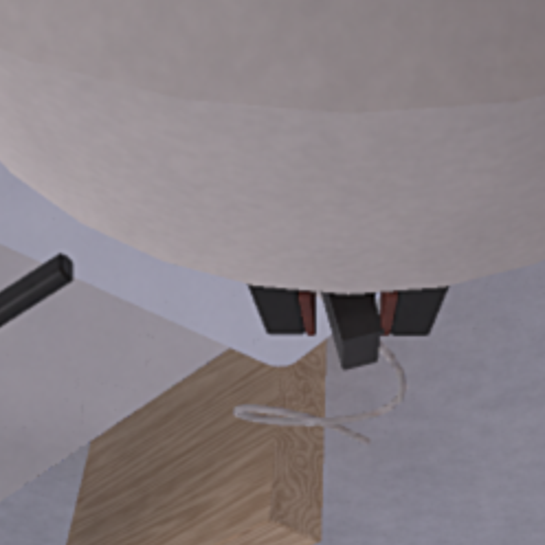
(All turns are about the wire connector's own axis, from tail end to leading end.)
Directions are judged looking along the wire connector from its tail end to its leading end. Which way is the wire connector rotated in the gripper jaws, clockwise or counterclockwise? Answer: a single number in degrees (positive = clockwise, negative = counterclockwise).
-15
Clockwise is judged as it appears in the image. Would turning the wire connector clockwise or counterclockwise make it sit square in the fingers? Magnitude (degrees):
clockwise, 15 deg
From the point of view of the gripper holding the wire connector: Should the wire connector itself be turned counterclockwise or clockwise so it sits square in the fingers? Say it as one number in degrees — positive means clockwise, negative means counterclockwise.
15
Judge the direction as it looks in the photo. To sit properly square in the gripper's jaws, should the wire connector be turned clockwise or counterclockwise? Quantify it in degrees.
clockwise, 15 deg
